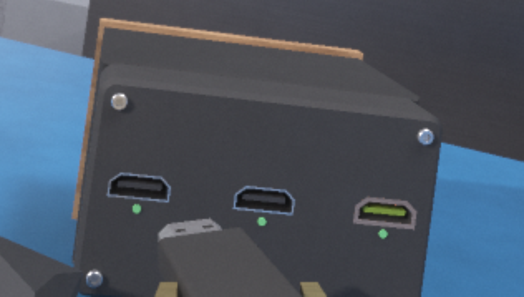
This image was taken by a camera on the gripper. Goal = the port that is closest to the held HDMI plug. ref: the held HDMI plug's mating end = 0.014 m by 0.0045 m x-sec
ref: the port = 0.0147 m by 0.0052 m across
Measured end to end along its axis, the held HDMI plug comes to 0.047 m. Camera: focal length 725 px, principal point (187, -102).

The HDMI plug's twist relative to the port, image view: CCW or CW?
CCW
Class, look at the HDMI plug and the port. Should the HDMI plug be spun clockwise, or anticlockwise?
clockwise
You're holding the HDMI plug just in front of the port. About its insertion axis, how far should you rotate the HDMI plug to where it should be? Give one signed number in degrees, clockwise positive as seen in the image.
+8°
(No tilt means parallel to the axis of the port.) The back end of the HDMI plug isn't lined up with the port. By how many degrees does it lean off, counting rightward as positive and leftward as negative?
+11°
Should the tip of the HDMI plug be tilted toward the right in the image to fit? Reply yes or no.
yes
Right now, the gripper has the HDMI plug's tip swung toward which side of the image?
Left
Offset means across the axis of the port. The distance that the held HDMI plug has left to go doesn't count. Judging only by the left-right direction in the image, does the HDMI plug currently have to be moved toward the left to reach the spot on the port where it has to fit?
Yes
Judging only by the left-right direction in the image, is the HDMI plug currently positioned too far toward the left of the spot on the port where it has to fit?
No
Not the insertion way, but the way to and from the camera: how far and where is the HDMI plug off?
2.2 mm too far from the camera
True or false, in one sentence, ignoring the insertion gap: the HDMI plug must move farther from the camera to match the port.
False, it must not move farther from the camera.
